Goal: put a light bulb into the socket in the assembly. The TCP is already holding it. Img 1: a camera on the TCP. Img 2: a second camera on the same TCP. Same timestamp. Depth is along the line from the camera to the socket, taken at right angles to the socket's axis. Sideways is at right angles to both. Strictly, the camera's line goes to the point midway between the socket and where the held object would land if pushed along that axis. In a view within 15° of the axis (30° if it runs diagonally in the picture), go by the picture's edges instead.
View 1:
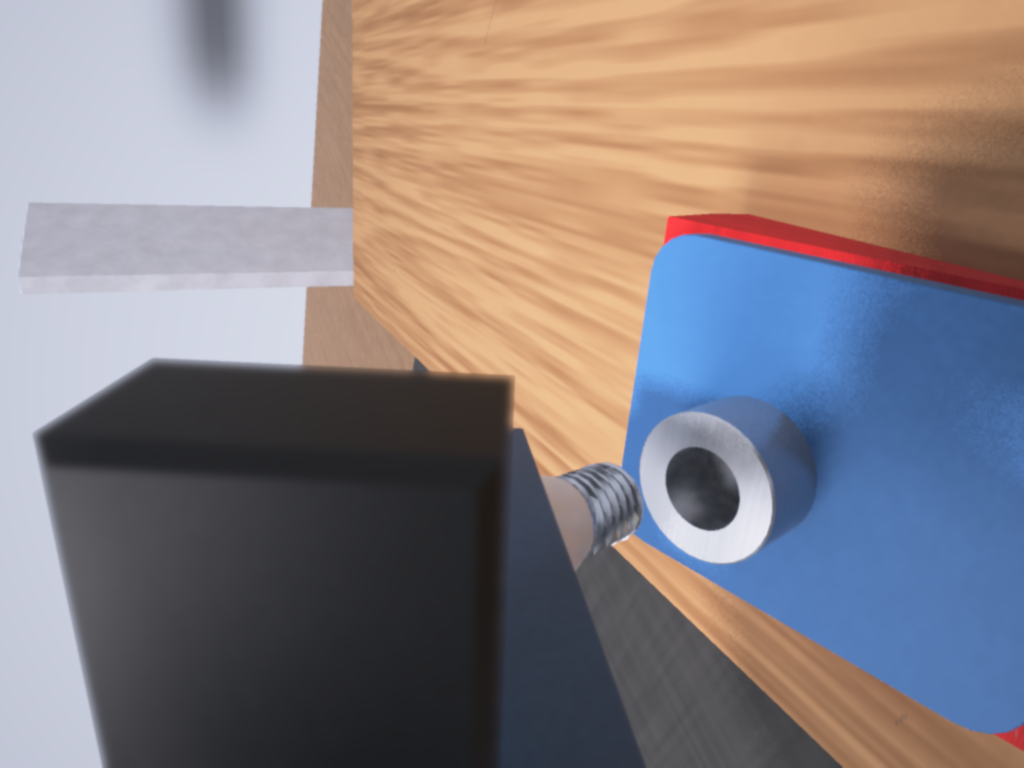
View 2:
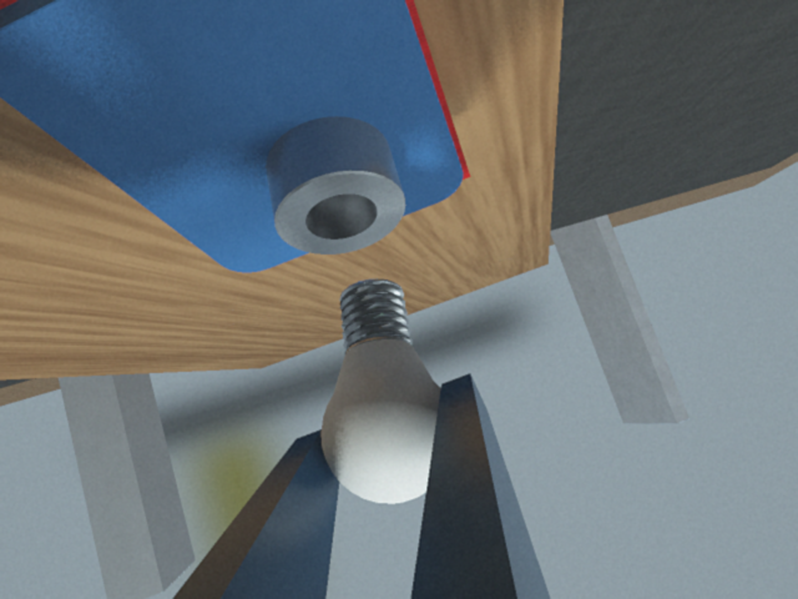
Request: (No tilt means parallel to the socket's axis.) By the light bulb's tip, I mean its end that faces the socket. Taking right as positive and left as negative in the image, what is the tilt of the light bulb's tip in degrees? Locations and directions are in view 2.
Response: 5°
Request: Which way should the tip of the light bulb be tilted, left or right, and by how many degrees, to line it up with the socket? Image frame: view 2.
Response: Left, 5 degrees
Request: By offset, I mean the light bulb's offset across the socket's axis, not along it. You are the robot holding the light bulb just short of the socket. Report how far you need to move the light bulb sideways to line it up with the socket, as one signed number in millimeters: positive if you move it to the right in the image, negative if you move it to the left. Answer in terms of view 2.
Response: -2.3 mm
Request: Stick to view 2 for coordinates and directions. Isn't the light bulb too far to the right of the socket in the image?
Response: Yes
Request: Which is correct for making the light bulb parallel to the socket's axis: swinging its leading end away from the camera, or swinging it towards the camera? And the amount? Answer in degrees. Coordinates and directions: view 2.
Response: towards, 1°
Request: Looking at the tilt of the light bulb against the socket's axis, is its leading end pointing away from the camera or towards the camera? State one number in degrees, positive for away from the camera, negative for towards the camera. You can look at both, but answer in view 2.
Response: 1
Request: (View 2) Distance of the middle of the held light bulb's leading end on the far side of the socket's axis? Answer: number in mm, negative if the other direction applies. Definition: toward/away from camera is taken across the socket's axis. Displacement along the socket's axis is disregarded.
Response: 6.9
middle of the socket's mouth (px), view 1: (701, 489)
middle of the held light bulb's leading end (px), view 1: (611, 500)
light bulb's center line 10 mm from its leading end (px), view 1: (574, 514)
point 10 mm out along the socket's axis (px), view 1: (667, 505)
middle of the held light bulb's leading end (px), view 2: (371, 294)
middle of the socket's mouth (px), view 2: (341, 217)
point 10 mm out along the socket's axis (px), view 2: (350, 256)
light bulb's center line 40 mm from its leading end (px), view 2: (396, 488)
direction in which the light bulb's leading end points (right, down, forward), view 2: [-0.14, -0.87, 0.47]
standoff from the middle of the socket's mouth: 16.0 mm
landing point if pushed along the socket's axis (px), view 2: (356, 233)
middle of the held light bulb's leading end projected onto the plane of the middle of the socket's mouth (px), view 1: (667, 475)
